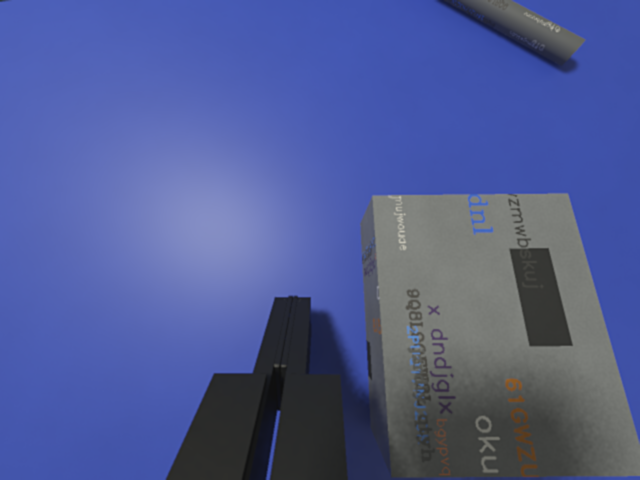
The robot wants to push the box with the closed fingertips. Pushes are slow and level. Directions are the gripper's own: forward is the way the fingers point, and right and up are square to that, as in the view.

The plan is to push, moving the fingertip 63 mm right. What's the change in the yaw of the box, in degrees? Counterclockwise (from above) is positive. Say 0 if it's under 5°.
0

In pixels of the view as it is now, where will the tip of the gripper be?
(421, 314)

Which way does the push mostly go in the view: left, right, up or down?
right

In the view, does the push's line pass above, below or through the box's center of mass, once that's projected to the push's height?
Through it

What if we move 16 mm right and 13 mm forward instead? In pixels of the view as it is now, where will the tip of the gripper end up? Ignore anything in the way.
(326, 299)

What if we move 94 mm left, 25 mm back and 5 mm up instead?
(54, 342)
